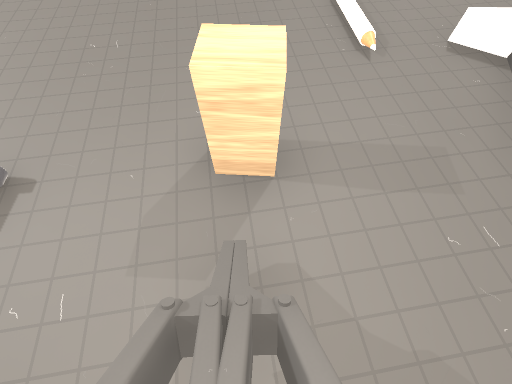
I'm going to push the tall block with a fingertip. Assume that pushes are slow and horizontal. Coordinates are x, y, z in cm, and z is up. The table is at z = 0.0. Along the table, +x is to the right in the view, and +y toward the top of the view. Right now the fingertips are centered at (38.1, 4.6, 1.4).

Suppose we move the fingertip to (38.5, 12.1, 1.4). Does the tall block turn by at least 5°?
No

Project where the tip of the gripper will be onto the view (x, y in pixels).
(245, 146)
